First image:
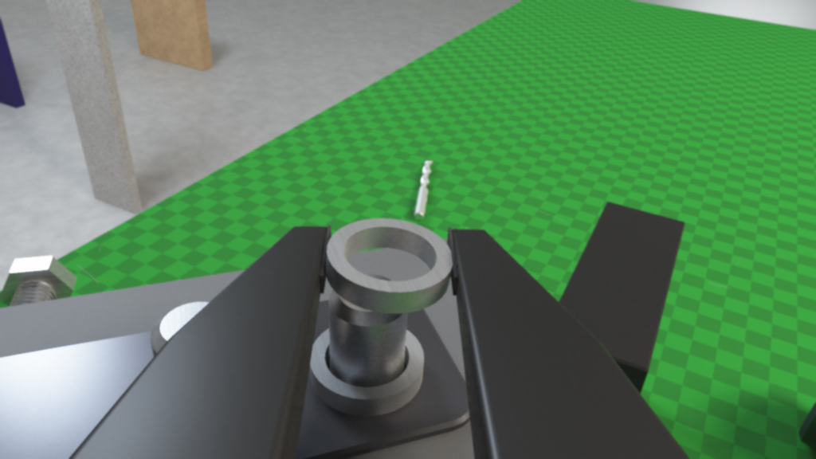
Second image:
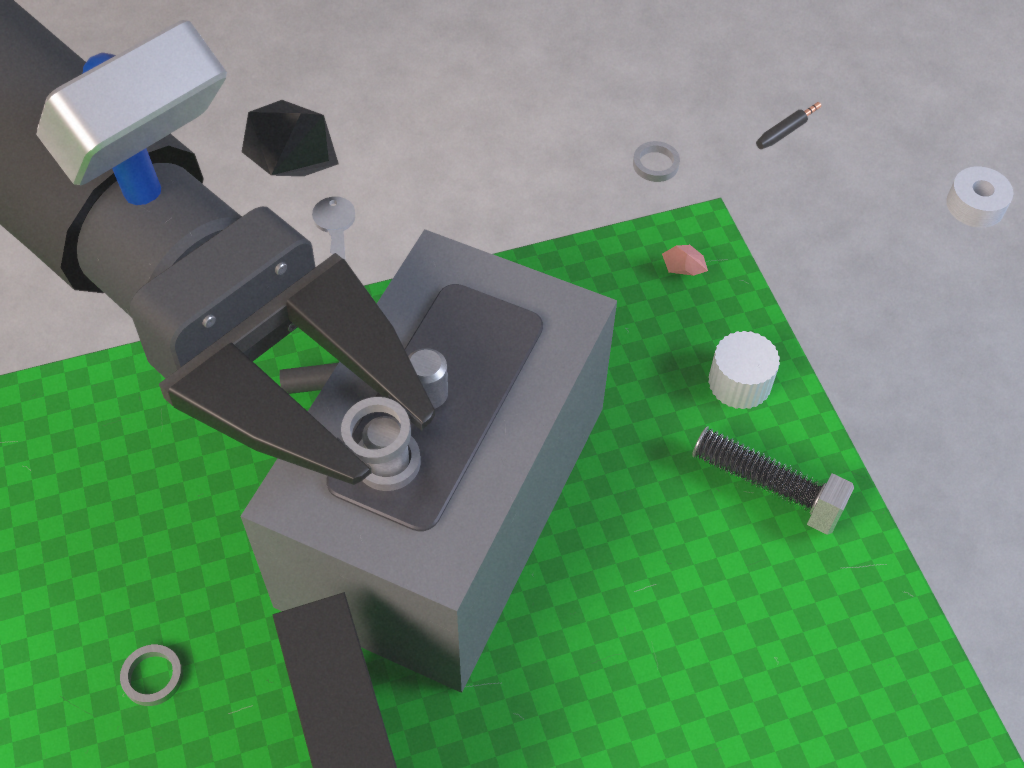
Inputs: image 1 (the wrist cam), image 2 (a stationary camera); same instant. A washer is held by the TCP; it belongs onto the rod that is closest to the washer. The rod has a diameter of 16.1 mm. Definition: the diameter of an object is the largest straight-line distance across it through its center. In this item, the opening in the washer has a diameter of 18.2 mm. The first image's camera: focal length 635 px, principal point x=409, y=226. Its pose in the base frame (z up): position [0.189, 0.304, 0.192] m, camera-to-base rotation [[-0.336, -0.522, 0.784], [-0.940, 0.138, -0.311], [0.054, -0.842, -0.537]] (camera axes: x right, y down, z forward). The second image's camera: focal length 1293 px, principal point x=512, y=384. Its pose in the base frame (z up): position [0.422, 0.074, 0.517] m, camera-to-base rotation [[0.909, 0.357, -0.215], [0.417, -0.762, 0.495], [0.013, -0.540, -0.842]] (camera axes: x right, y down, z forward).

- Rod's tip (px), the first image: x=368, y=292
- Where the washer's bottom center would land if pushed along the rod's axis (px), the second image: x=378, y=439
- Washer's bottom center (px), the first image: x=387, y=273
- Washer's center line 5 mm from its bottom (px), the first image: x=390, y=253

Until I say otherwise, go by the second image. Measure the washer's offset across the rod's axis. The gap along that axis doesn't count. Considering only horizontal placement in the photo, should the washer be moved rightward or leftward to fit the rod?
It should be moved rightward.

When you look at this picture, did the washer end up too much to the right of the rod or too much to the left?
left
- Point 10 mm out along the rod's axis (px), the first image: x=369, y=251

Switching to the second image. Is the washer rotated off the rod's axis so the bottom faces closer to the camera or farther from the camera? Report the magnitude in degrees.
2 degrees farther
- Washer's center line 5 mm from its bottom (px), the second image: x=375, y=427
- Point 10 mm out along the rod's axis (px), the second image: x=381, y=417
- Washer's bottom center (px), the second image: x=377, y=433
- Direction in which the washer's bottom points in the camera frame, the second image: [0.03, 0.50, 0.86]

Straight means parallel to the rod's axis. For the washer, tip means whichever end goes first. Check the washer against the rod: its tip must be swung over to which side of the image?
Left

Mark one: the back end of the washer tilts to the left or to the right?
left

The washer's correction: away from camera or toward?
Away from the camera.

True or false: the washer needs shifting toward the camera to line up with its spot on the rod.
False
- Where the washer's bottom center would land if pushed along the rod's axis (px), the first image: x=387, y=290
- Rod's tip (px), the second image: x=383, y=432

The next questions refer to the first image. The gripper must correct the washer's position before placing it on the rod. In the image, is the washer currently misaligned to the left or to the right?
To the right

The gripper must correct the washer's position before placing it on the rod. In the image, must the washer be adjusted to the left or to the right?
To the left

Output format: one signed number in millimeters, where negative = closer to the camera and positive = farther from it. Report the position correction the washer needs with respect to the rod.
-0.7

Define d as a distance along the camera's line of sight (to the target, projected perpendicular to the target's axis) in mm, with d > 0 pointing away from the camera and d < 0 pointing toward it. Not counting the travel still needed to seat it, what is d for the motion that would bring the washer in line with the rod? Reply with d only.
-0.7
